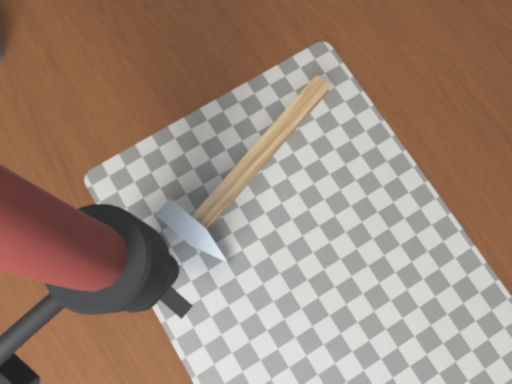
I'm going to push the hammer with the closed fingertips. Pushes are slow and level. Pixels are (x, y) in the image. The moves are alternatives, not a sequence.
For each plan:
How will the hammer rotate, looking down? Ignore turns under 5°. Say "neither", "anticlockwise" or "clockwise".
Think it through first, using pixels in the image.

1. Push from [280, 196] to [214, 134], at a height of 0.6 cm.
Center of mass: [200, 218]
Looking along the push, its line passes 7.7 cm right of the center of mass.
Pushing on the right turns it counterclockwise.
Answer: anticlockwise

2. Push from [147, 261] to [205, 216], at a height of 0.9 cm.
Center of mass: [200, 218]
Looking along the push, its line passes 0.1 cm right of the center of mass.
That leaves almost no lever to turn it.
Answer: neither

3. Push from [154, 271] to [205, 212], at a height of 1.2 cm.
Center of mass: [200, 218]
The line of the push goes through the center of mass.
That leaves almost no lever to turn it.
Answer: neither
